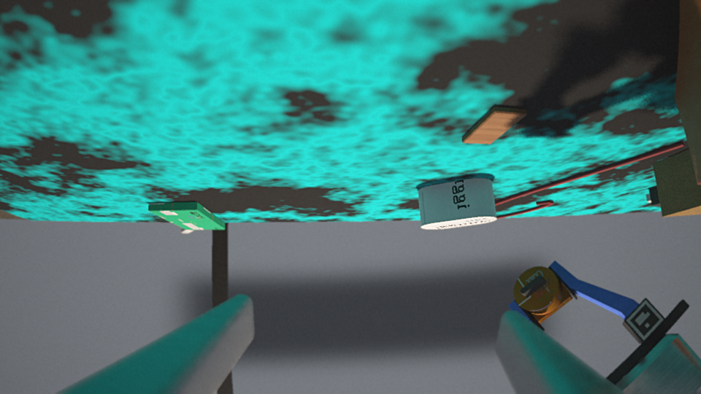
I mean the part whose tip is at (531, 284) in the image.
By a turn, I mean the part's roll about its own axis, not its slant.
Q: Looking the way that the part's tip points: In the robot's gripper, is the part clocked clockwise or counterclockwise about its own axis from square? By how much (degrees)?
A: 7° counterclockwise
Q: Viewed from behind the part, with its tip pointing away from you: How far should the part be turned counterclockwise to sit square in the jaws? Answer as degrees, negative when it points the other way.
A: -7
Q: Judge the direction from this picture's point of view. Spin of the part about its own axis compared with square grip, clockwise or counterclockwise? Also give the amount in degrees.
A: 7° clockwise
